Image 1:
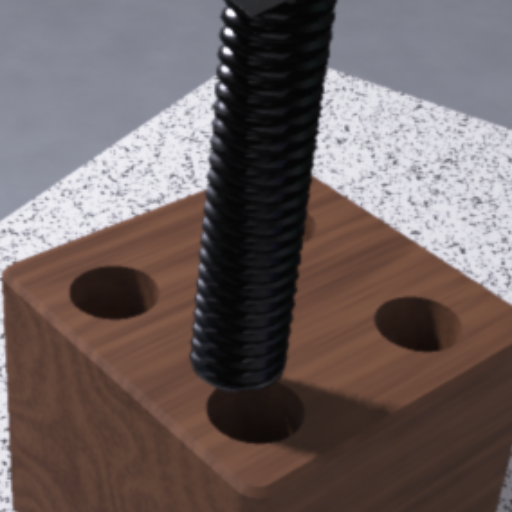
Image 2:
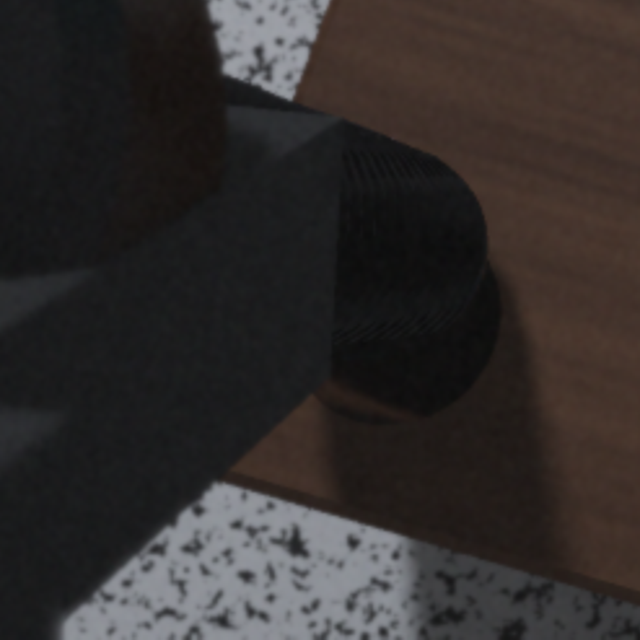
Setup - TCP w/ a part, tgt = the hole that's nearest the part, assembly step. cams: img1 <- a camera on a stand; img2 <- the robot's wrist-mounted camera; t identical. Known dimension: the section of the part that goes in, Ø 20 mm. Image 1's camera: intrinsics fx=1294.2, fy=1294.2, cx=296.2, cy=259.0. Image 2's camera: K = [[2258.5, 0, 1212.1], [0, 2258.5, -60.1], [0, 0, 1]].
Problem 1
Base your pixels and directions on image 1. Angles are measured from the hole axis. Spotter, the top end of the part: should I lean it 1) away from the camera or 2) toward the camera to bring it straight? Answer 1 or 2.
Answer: 2

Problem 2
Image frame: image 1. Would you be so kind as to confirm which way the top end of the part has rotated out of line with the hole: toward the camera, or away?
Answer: Away

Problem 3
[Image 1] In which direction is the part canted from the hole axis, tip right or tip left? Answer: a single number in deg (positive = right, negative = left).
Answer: -1.2

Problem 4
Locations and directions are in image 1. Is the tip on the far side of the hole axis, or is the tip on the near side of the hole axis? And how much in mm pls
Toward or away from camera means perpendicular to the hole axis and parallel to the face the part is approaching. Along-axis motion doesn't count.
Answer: 3.8 mm to the far side

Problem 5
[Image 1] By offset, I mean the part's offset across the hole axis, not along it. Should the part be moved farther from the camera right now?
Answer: No

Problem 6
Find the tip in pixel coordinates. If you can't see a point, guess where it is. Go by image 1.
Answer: (237, 364)

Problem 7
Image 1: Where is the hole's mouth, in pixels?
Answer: (255, 409)

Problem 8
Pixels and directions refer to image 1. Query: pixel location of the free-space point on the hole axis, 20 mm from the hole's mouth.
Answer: (263, 333)

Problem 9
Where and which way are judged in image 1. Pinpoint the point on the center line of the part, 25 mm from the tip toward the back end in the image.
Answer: (249, 262)

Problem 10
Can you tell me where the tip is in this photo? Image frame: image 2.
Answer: (383, 250)

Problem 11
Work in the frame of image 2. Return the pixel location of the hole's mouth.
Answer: (393, 316)

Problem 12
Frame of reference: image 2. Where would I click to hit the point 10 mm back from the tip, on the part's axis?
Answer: (353, 245)

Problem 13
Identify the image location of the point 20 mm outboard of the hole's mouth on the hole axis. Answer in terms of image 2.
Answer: (326, 311)

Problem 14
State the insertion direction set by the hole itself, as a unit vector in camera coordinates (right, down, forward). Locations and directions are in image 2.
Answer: [-0.07, 0.19, 0.98]

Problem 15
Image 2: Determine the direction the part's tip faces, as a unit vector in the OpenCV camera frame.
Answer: [-0.10, 0.18, 0.98]

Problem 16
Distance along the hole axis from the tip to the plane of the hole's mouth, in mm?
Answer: 8.4 mm

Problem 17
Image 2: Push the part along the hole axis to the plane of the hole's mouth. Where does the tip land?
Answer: (408, 254)

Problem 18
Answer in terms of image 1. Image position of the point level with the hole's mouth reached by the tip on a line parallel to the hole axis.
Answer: (234, 395)
